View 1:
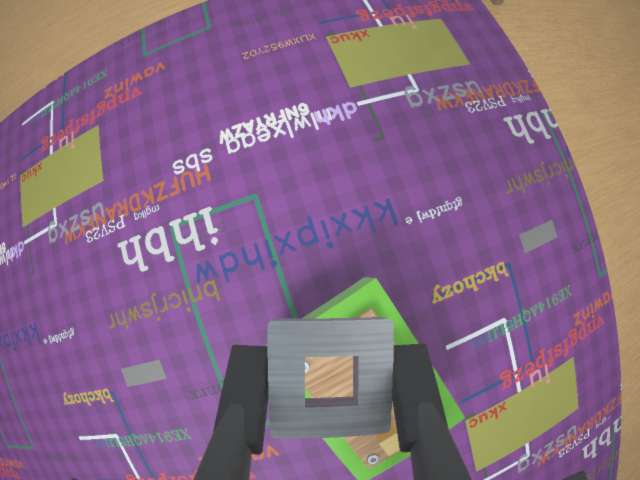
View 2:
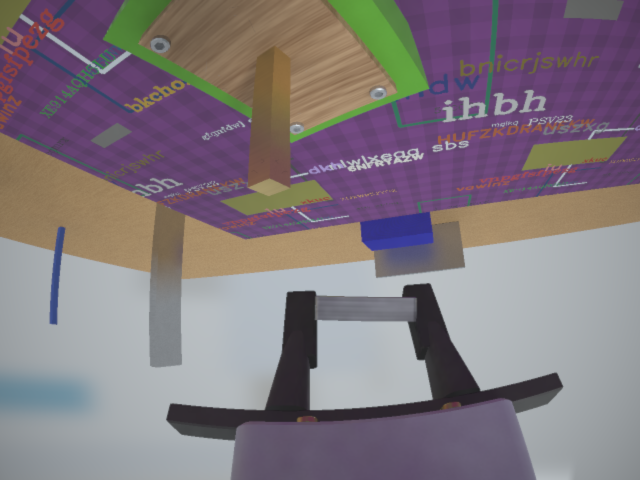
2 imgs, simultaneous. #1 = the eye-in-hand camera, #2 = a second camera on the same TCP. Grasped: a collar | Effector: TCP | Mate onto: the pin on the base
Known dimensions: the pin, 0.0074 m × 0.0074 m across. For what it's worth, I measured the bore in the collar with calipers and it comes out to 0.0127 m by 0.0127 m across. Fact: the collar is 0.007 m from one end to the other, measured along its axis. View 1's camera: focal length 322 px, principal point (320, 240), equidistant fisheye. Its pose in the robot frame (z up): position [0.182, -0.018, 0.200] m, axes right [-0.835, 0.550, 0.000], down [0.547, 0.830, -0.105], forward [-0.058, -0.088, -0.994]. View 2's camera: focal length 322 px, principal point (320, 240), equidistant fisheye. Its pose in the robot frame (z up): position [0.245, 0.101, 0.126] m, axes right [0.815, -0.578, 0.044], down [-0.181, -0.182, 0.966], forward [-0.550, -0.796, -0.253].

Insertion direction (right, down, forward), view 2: [-0.04, -0.97, 0.25]
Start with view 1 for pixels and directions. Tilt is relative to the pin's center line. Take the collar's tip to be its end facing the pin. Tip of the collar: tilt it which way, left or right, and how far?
5° to the right
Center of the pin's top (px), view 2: (269, 187)
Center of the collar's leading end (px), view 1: (328, 374)
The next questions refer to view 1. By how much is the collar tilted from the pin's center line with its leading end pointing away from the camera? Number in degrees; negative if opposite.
1
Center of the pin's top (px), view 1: (392, 444)
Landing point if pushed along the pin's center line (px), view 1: (326, 352)
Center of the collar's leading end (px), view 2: (362, 297)
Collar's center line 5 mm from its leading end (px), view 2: (362, 312)
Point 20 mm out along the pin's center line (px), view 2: (269, 270)
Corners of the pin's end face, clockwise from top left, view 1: (378, 443), (396, 433), (405, 445), (388, 456)
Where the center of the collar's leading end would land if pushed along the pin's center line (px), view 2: (357, 227)
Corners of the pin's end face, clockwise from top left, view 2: (247, 187), (269, 178), (290, 188), (268, 196)
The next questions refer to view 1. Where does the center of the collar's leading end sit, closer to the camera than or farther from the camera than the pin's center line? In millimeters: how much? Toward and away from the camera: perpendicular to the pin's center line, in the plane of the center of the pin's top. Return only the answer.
42.8 mm closer
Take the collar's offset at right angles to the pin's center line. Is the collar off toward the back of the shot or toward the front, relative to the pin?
Toward the front
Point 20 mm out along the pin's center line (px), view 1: (405, 474)
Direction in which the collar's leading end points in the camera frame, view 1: [-0.08, 0.15, 0.98]
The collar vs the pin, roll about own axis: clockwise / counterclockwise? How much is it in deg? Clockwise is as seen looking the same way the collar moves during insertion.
33° clockwise
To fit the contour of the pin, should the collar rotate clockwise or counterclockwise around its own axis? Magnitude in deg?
33° counterclockwise
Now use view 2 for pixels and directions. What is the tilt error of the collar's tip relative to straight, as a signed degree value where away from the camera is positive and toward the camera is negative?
-3°
